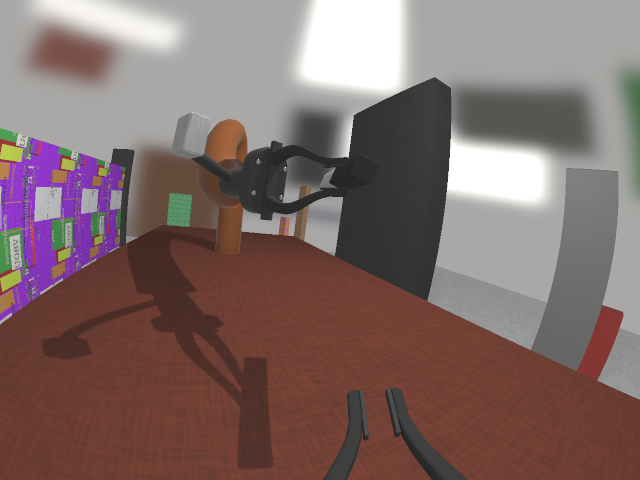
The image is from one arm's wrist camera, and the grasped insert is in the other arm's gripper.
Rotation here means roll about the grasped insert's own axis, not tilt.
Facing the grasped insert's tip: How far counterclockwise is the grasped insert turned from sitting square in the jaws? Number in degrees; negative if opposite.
-18
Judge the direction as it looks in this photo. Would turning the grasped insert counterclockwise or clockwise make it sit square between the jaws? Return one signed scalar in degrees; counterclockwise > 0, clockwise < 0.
+18
